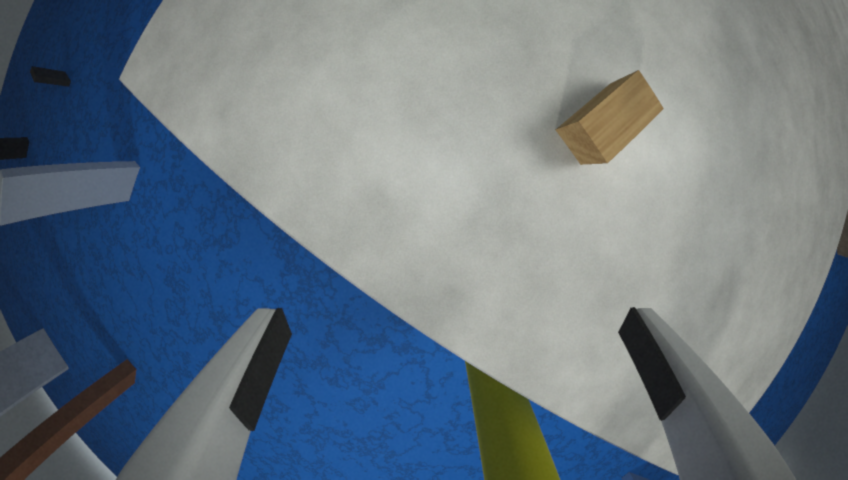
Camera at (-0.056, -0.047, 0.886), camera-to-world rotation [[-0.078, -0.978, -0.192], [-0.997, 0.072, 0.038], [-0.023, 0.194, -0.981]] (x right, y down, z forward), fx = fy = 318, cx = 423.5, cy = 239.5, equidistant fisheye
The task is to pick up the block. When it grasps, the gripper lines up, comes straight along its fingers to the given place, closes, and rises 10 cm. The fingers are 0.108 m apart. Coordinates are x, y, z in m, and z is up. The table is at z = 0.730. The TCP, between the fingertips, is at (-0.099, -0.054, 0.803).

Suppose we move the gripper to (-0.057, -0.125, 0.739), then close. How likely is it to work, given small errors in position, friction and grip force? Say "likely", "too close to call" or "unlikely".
unlikely

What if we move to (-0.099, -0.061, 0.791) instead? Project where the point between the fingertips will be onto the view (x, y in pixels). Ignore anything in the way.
(484, 311)

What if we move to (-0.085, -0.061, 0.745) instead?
(466, 240)

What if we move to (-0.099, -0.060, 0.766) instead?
(470, 285)

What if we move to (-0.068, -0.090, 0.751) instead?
(530, 200)

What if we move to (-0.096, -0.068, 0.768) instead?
(491, 278)

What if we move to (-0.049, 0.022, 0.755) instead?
(276, 178)

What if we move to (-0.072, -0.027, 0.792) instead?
(368, 237)

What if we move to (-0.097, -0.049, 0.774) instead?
(443, 289)
